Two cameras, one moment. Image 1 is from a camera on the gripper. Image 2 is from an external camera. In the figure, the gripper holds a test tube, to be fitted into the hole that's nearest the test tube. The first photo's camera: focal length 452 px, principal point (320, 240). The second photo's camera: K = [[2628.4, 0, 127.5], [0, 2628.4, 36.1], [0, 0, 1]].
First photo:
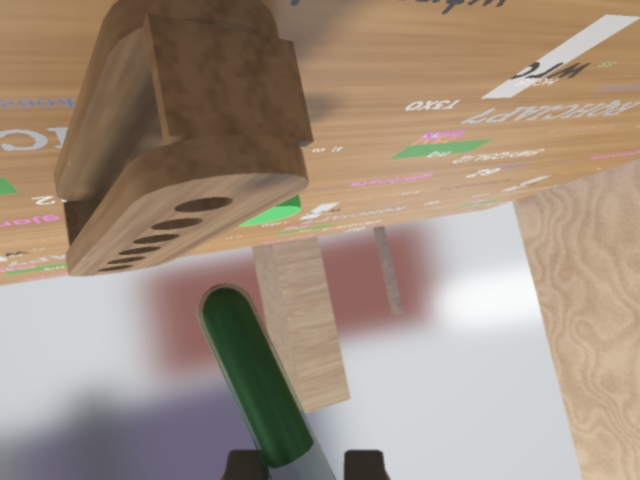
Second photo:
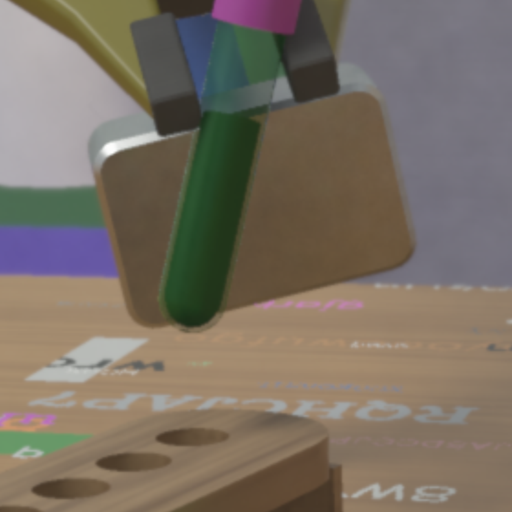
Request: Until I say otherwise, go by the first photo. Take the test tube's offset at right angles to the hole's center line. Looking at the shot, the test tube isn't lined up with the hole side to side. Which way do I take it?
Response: Right
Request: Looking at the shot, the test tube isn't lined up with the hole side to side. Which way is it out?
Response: Left
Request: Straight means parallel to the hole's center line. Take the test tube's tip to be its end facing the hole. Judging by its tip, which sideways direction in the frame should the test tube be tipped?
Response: Right
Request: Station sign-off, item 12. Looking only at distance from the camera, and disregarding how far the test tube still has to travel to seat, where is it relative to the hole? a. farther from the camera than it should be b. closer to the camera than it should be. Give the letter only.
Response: b
